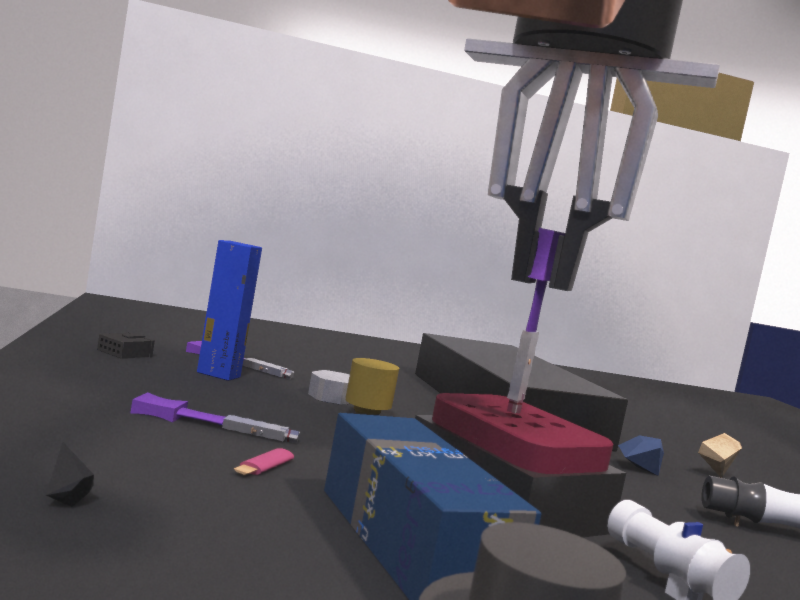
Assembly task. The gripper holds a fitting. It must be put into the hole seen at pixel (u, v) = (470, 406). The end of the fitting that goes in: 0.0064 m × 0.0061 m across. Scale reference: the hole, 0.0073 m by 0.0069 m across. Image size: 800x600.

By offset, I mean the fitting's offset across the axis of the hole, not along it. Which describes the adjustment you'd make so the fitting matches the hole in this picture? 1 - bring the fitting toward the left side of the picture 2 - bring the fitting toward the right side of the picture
1
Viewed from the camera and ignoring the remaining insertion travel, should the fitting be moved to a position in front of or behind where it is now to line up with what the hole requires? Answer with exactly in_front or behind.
behind
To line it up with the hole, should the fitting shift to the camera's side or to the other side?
the other side
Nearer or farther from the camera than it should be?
nearer
